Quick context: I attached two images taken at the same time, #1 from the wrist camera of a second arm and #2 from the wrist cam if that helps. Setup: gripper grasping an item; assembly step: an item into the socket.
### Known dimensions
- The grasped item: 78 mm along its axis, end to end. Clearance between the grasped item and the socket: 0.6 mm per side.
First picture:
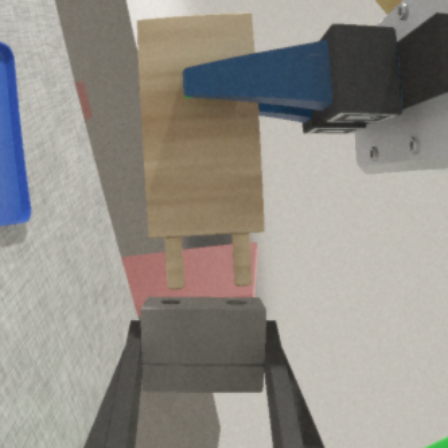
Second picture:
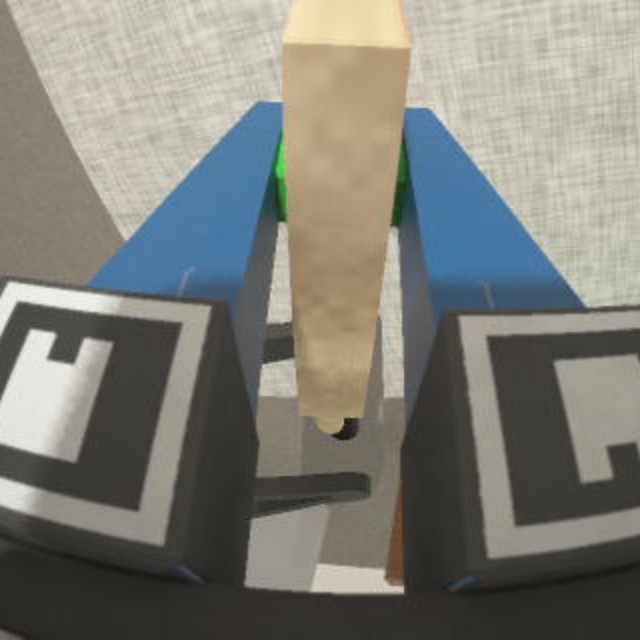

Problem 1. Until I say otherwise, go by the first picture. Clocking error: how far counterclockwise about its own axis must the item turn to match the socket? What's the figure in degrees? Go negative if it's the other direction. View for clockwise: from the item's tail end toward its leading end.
0.6
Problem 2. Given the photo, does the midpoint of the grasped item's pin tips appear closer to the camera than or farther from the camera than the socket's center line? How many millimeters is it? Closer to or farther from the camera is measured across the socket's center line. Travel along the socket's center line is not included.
closer, 2.6 mm
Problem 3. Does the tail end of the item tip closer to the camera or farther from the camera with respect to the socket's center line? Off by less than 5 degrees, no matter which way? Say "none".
none
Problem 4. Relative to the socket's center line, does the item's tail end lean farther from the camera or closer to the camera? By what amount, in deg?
closer, 0.1 degrees
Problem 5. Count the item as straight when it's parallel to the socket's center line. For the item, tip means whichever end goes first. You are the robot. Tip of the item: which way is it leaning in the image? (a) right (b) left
a
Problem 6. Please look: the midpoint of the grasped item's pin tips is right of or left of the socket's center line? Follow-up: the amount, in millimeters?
right, 1.7 mm
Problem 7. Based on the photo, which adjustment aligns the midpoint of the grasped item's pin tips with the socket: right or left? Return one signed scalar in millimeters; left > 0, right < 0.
1.7
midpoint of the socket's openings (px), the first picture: (203, 302)
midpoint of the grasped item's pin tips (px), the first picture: (209, 286)
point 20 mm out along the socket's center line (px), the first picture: (204, 234)
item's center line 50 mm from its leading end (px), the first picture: (200, 112)
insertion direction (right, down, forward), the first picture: [0.00, 0.97, 0.25]
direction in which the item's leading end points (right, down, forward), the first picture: [0.06, 0.97, 0.25]
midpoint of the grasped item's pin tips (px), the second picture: (332, 380)
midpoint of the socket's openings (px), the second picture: (344, 383)
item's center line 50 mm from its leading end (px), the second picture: (340, 187)
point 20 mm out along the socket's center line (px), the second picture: (348, 335)
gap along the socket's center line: 5.0 mm
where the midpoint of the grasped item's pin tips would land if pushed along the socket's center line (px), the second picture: (331, 390)
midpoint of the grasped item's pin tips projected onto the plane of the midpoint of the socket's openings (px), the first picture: (209, 304)
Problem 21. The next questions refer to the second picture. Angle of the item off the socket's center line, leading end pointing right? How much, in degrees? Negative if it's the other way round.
0.3
